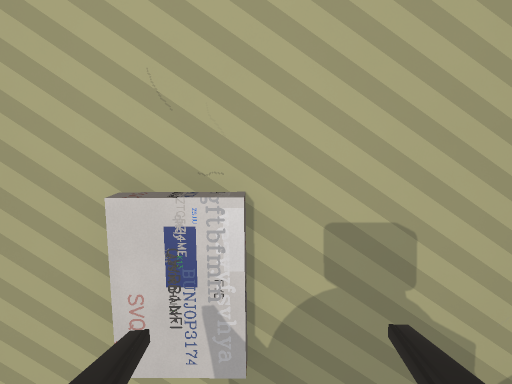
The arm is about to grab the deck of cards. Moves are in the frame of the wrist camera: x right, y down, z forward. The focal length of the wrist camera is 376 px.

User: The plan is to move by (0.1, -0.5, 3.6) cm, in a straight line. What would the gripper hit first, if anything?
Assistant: Nothing

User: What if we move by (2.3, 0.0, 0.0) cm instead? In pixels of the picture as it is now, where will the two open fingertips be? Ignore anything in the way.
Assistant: (226, 335) and (464, 330)

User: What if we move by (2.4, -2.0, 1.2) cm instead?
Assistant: (231, 262) and (448, 256)

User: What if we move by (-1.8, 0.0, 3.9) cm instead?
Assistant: (133, 298) and (309, 294)
